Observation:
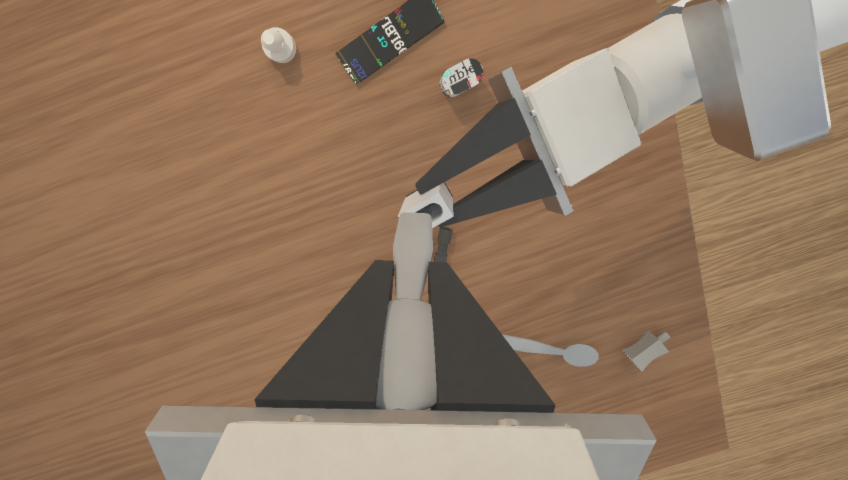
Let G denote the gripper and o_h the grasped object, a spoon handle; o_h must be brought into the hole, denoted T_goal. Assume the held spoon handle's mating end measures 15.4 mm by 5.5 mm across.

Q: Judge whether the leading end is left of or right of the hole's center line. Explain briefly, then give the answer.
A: Leading end at (415, 216), hole at (425, 216)
Gap along the axis ≈ 11.7 mm
Pushed straight in, it lands at (417, 209)
Its miss has a component of 9.5 px left
Scale that way ≈ 1.97 px/mm
Offset = 9.5 / 1.97 = 4.8 mm
So: Left
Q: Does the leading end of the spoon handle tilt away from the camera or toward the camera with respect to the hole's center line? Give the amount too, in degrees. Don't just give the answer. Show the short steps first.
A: If it were straight, the spoon handle would be seen about 18° from end-on
It's seen about 17° from end-on
Its rear end leans 18 - 17 = 1° toward the camera, so its leading end points away from the camera
So: Away, 1 degree
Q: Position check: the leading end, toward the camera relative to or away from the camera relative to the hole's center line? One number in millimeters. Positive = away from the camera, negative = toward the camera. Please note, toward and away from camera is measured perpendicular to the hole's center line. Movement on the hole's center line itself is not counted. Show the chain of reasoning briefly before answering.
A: Leading end at (415, 216), hole at (425, 216)
Gap along the axis ≈ 11.7 mm
Pushed straight in, it lands at (417, 209)
Its miss has a component of 5.2 px toward the camera
Scale that way ≈ 1.88 px/mm
Offset = 5.2 / 1.88 = 2.8 mm
So: -2.8
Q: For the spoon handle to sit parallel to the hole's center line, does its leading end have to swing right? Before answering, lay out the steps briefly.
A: Leading end at (415, 216)
50 mm back along its center line: (412, 256)
If it were straight, that would be at (404, 257)
The difference has a component of 7.5 px right
At about 2.77 px/mm, that's 7.5 / 2.77 = 2.7 mm
Its rear end leans asin(2.7 / 50) = 3° that way, so its leading end points left
So: Yes
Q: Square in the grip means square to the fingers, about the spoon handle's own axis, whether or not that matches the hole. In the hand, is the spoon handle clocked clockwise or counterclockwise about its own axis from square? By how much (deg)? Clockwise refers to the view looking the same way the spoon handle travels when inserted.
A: 0 degrees
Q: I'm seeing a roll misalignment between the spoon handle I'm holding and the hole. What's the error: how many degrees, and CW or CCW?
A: 34° CW
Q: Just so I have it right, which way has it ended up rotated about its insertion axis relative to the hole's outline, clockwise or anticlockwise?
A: Clockwise
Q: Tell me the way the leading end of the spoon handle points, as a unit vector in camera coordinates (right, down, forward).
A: [0.00, -0.35, 0.94]
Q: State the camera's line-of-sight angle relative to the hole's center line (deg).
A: 18 degrees
